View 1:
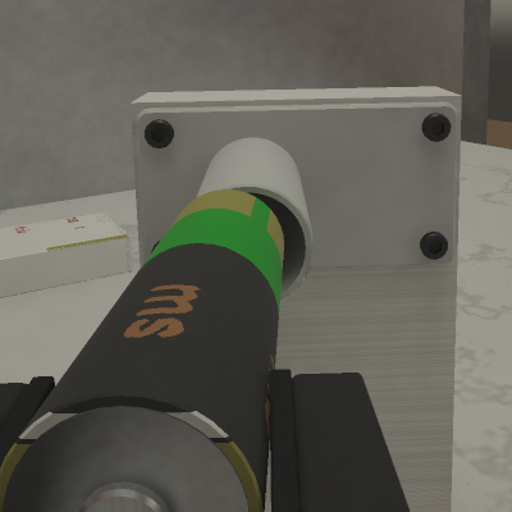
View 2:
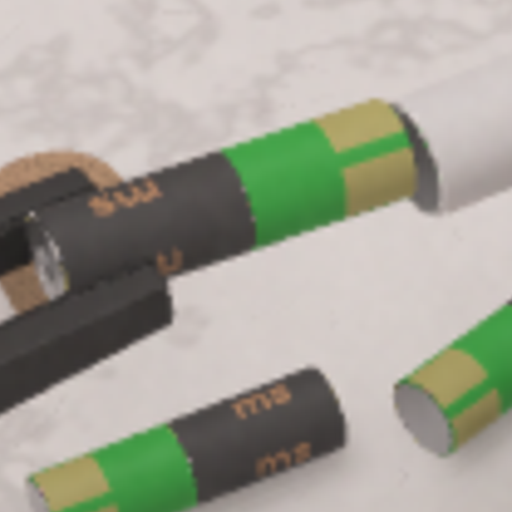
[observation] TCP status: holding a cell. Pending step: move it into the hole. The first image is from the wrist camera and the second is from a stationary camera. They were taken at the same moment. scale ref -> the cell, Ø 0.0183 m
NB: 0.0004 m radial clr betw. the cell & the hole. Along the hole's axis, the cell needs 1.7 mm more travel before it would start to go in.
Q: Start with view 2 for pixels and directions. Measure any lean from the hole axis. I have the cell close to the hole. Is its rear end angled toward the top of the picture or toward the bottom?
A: Top
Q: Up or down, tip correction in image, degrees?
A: Up 3°
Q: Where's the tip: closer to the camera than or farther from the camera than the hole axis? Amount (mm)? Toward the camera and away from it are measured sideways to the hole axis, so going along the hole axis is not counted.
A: farther, 1 mm
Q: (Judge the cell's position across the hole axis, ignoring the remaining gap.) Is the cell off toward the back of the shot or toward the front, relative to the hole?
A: Toward the back
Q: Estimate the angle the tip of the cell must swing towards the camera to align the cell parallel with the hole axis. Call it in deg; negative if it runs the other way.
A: 0
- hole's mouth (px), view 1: (247, 249)
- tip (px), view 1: (227, 244)
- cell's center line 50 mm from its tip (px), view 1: (168, 405)
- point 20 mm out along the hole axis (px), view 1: (243, 297)
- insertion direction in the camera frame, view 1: [-0.05, -0.17, 0.98]
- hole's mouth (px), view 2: (411, 160)
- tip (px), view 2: (393, 147)
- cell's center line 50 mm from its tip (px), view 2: (128, 236)
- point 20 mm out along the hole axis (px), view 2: (309, 202)
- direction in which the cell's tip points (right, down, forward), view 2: [0.93, -0.30, 0.22]
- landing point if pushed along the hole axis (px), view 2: (402, 144)
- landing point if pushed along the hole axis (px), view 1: (228, 241)
